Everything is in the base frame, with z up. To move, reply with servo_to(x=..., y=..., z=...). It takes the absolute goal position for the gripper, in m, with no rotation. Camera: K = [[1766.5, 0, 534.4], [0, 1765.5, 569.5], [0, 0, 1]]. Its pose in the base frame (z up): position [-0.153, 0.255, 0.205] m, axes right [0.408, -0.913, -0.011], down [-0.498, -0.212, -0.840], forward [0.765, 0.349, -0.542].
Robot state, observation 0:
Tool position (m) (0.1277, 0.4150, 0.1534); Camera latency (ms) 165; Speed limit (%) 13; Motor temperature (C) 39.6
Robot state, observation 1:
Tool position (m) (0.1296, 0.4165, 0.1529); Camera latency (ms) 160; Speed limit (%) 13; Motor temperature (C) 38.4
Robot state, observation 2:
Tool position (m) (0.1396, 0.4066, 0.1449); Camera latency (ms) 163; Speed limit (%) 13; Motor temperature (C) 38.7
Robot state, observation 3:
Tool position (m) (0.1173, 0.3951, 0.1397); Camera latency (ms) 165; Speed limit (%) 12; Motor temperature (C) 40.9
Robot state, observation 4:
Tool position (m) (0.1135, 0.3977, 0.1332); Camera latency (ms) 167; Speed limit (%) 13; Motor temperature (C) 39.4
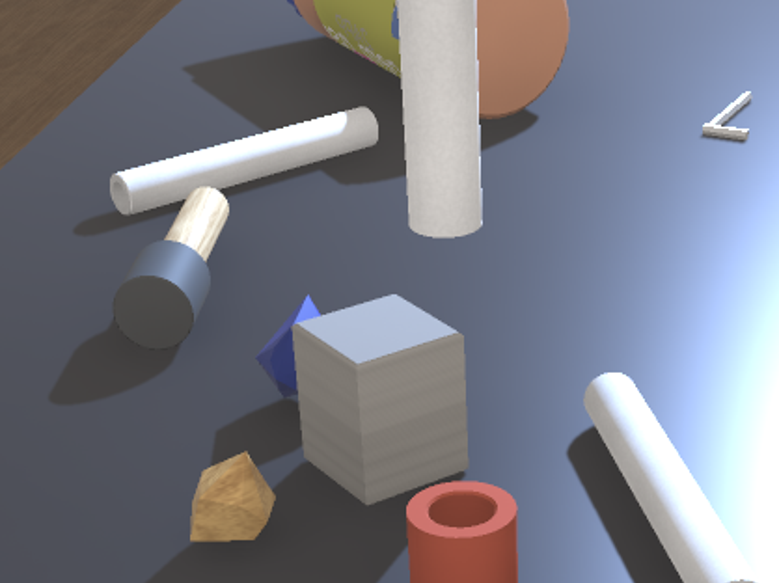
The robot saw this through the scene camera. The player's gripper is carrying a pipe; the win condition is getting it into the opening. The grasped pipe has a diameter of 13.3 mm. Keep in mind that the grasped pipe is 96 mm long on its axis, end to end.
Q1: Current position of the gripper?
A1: (0.1135, 0.3977, 0.1332)
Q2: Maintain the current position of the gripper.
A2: servo_to(x=0.1135, y=0.3977, z=0.1332)
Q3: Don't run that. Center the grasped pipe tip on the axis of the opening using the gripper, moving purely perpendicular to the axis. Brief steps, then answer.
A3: Now at (0.1135, 0.3977, 0.1332)
Move by (0.0054, 0.0019, 0.0000)
x: 0.1135 + 0.0054 = 0.1189
y: 0.3977 + 0.0019 = 0.3996
z: 0.1332 + 0.0000 = 0.1332
Answer: servo_to(x=0.1189, y=0.3996, z=0.1332)
